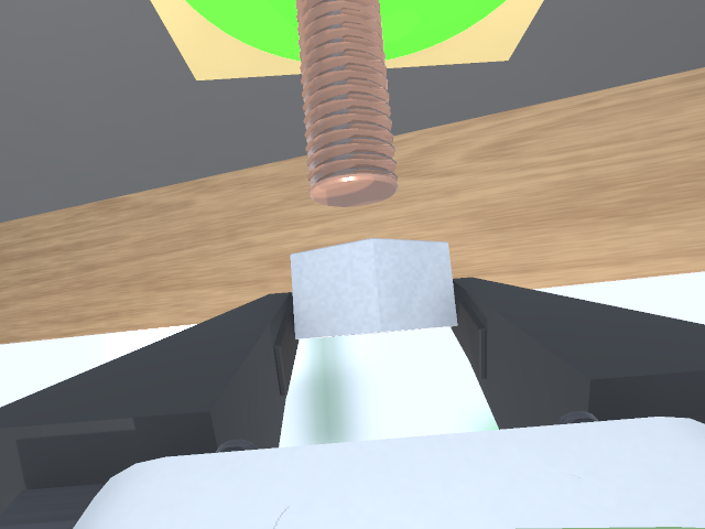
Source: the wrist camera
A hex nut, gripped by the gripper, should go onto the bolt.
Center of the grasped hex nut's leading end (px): (367, 255)
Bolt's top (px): (354, 194)
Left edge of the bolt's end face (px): (312, 198)
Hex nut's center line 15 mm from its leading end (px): (372, 312)
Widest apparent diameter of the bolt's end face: 83 px
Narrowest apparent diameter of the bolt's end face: 26 px
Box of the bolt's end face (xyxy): [312, 179, 395, 206]
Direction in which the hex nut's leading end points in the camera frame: [-0.08, -0.98, 0.16]
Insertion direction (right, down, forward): [-0.08, -0.98, 0.16]

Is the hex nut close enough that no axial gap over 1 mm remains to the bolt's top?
No
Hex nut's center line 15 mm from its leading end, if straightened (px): (372, 312)
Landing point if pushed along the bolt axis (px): (362, 199)

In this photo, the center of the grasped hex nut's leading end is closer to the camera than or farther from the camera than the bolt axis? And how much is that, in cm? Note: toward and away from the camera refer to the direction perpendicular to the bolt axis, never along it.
0.53 cm farther
